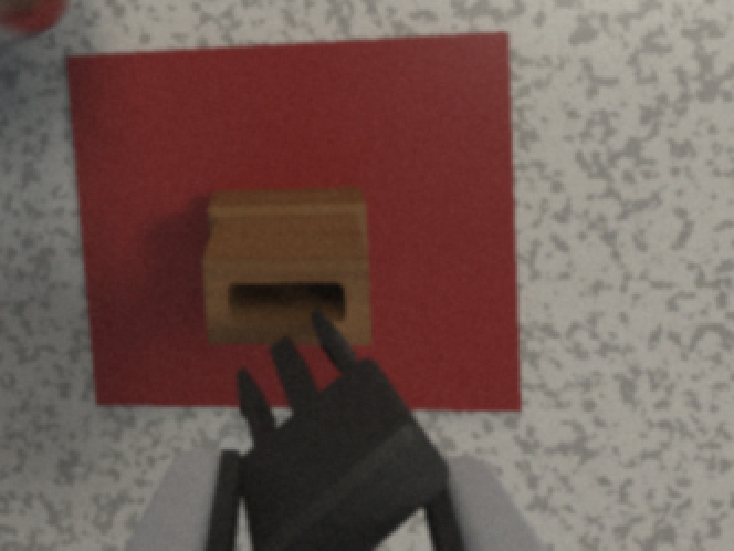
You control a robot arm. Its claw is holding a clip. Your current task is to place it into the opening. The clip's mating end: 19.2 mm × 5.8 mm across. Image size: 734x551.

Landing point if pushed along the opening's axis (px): (287, 334)
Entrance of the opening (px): (286, 302)
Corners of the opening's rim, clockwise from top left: (226, 283), (344, 282), (346, 322), (229, 322)
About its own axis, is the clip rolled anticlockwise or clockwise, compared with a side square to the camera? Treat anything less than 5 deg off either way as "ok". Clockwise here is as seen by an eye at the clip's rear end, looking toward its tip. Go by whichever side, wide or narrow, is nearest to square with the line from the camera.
Anticlockwise
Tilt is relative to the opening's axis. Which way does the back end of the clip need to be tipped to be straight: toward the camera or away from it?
The back end needs to be tipped away from the camera.
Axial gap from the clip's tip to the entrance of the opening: 5.3 mm
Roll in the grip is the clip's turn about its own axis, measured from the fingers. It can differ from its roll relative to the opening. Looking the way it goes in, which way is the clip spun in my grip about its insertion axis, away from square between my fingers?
Counterclockwise
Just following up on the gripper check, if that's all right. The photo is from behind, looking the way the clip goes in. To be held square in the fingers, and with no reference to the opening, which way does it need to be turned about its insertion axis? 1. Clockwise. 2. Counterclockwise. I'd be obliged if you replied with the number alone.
1
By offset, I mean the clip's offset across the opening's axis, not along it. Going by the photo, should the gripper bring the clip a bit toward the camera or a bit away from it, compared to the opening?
A bit toward the camera, 5.8 mm.
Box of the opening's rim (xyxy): [226, 282, 346, 322]
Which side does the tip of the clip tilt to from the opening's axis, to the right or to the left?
Left
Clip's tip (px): (286, 353)
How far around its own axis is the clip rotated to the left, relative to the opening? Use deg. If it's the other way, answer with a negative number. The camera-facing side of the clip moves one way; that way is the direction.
+31
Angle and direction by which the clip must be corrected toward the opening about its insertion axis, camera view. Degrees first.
31° clockwise
